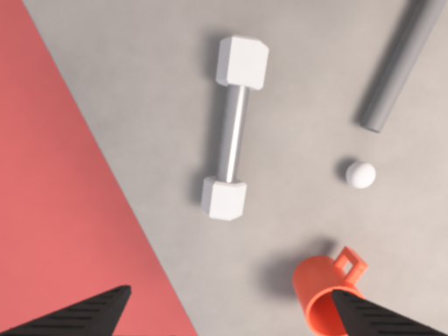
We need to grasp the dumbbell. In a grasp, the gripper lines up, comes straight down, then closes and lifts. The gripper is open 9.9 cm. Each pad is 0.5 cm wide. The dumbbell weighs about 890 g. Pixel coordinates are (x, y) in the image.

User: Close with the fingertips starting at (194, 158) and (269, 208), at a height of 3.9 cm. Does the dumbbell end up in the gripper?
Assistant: No
